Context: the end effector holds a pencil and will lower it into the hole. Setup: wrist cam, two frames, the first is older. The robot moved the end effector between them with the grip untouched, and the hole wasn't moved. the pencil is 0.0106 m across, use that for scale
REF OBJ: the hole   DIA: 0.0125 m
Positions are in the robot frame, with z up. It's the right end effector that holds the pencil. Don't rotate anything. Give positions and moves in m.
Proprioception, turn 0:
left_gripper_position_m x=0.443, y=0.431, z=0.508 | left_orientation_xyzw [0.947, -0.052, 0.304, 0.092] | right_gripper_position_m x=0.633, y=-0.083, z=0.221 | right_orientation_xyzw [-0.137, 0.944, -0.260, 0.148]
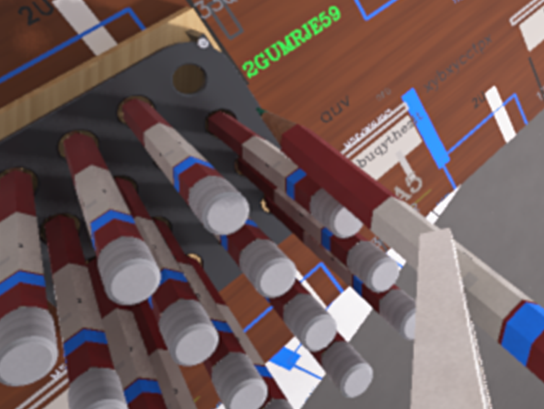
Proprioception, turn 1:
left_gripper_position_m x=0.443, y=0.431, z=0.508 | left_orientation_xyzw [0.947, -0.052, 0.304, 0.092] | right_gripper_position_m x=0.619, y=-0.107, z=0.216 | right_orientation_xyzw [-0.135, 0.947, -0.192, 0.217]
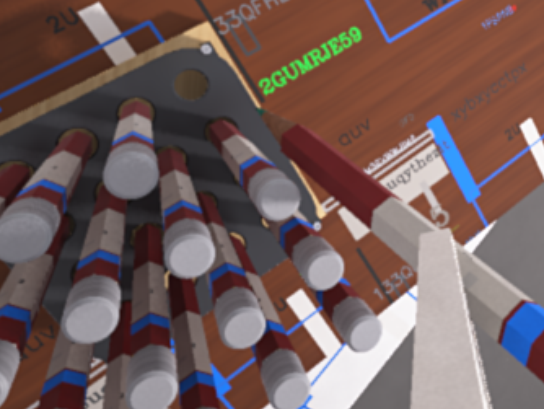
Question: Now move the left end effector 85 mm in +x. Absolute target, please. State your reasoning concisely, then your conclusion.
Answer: Now at x=0.443, y=0.431, z=0.508
Move by x=0.085, y=0.000, z=0.000
x: 0.443 + 0.085 = 0.528
y: 0.431 + 0.000 = 0.431
z: 0.508 + 0.000 = 0.508
Final answer: x=0.528, y=0.431, z=0.508
